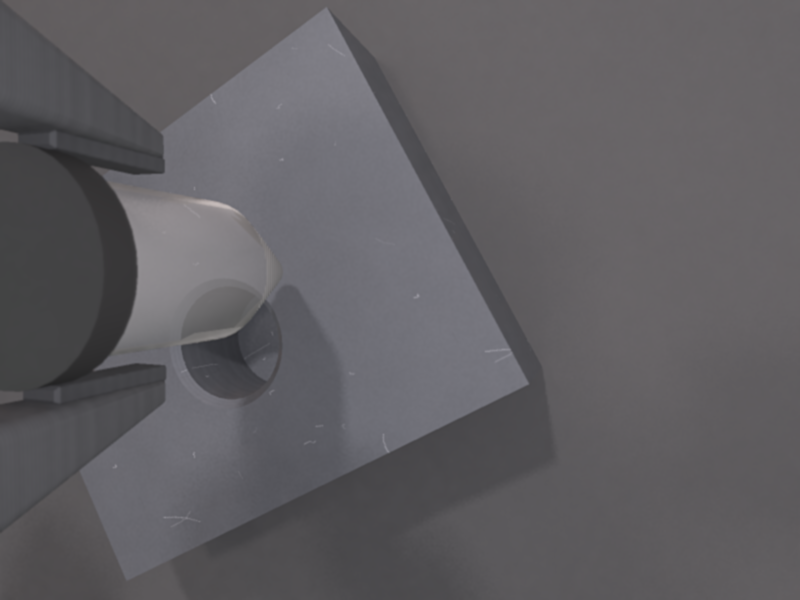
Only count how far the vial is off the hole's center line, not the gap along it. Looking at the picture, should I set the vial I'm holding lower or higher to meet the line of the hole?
lower
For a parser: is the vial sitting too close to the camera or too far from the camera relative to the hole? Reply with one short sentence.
It is too close to the camera.
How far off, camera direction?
17.0 mm too close to the camera.
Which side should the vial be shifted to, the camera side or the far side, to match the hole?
The far side, 17.0 mm.
